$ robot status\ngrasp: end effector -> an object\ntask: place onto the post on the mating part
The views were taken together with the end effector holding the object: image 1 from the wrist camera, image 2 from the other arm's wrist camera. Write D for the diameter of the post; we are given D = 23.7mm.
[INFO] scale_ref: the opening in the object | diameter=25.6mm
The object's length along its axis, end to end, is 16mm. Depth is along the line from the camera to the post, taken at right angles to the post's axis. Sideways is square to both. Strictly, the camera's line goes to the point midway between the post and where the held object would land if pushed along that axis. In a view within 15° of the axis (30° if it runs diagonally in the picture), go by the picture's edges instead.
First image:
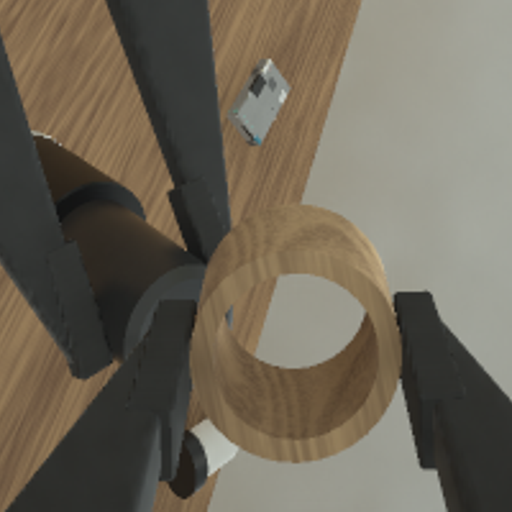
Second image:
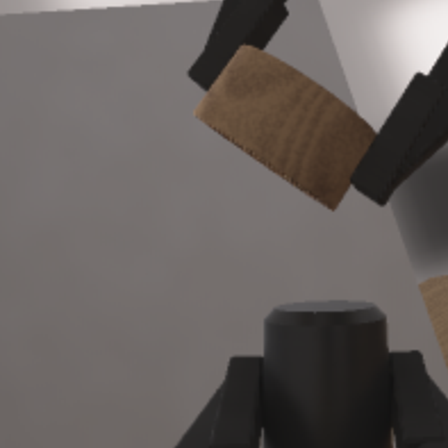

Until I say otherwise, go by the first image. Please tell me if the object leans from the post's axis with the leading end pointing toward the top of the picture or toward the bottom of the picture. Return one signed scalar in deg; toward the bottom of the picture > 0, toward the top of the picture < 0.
-28
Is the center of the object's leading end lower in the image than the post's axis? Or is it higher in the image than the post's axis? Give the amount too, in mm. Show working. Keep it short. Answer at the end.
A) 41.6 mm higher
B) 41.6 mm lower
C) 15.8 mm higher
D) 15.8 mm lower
Leading end at (295, 295), post at (185, 333)
Gap along the axis ≈ 26.2 mm
Pushed straight on, it lands at (223, 249)
Its miss has a component of 90.0 px toward the top of the picture
Scale that way ≈ 5.71 px/mm
Offset = 90.0 / 5.71 = 15.8 mm
=> C
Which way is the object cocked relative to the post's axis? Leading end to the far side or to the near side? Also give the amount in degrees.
21 deg to the far side
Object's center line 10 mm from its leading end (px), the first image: (295, 332)
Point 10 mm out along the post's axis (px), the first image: (209, 355)
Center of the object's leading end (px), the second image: (262, 162)
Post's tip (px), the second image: (325, 305)
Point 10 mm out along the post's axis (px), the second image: (324, 250)
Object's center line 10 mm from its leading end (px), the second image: (292, 118)
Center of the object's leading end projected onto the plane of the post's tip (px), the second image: (260, 314)
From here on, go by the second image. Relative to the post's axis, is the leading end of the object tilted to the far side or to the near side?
Far side
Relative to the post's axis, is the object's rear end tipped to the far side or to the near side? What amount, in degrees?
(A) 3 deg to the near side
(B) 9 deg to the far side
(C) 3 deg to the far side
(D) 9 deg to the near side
A
